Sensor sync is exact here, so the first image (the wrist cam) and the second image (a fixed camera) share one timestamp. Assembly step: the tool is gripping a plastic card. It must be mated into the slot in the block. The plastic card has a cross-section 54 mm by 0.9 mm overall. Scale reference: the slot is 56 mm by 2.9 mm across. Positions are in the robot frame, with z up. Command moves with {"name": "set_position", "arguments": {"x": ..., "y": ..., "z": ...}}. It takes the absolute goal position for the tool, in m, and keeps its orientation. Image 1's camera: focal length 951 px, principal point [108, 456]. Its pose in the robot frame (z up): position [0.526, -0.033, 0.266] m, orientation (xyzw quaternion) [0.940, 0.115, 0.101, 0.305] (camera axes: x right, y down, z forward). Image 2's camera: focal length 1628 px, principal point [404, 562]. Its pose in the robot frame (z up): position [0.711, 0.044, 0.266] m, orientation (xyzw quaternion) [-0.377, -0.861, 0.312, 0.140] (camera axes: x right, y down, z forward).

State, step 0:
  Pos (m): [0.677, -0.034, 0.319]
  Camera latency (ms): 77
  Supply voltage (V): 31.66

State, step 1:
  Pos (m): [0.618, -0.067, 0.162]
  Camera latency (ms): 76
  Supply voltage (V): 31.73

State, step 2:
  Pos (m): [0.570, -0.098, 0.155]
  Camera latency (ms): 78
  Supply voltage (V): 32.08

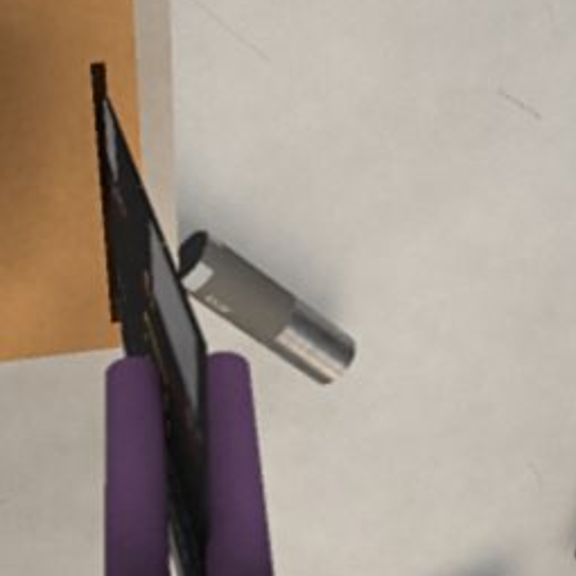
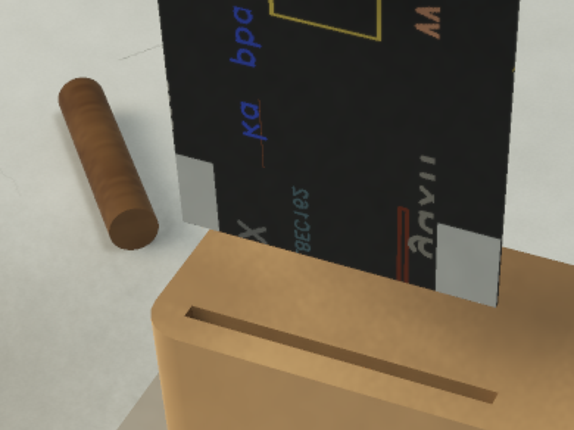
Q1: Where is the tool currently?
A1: [0.570, -0.098, 0.155]
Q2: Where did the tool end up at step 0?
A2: [0.677, -0.034, 0.319]
